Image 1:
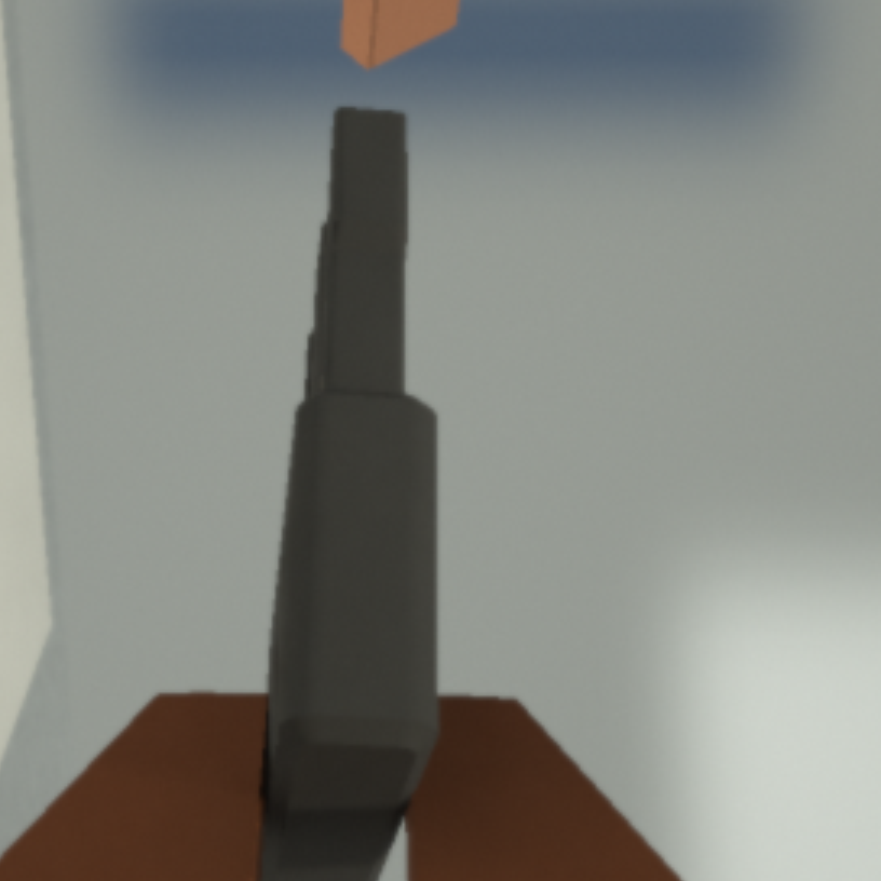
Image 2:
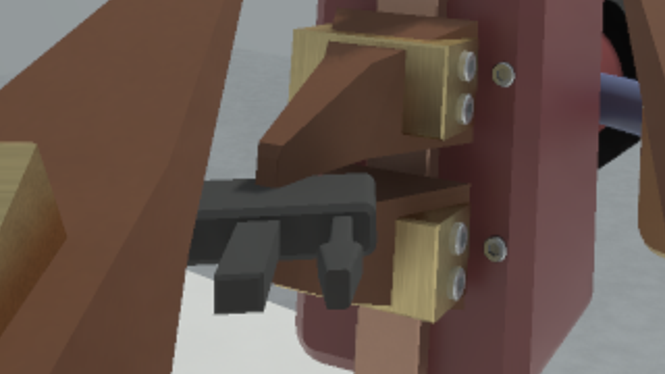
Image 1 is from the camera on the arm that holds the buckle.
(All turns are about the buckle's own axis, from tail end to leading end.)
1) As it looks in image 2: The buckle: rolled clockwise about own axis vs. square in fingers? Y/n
no

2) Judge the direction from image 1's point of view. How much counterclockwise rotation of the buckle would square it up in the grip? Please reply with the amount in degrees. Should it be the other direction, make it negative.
5
